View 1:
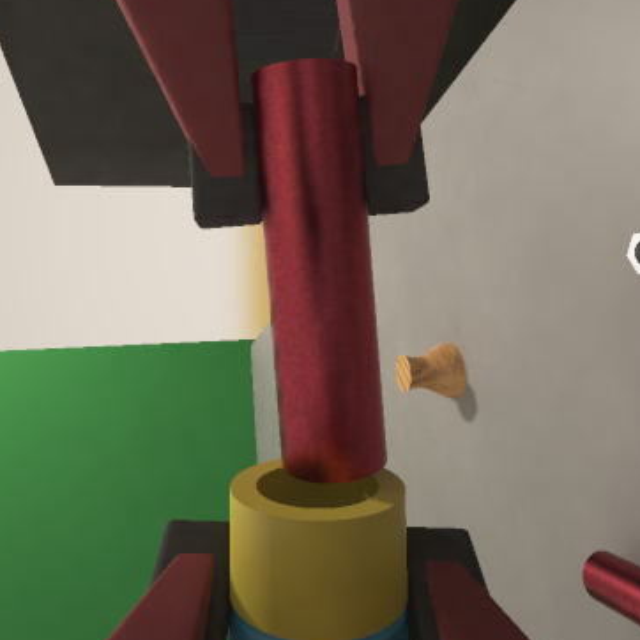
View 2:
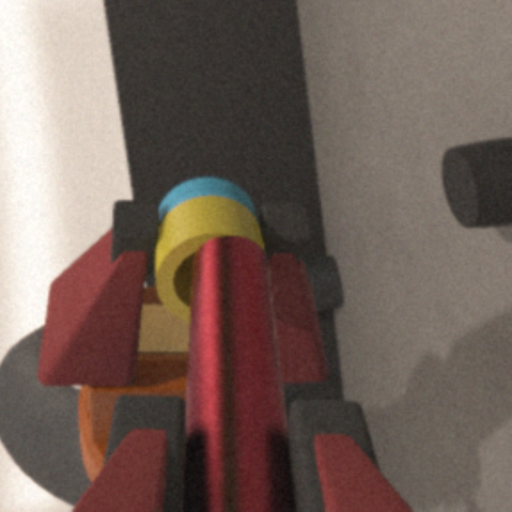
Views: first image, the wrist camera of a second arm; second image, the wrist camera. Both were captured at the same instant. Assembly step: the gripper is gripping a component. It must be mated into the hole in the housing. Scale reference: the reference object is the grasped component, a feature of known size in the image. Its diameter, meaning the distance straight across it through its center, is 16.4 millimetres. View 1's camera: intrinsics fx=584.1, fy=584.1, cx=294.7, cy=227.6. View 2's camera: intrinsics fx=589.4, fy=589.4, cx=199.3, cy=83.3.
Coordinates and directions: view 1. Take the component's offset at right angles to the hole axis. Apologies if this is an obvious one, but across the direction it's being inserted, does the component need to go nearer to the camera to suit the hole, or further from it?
nearer
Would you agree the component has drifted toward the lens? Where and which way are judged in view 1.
No
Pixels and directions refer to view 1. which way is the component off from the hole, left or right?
right
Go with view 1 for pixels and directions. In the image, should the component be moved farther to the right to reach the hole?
No
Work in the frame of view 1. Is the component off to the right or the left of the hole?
It's off to the right.
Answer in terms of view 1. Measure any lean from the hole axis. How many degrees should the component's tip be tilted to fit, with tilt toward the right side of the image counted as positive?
-4°
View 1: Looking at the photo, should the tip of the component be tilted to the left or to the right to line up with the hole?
To the left.
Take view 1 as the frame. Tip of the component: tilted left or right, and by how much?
Right by 4°
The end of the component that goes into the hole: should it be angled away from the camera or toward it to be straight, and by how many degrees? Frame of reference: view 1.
Toward the camera, 5°
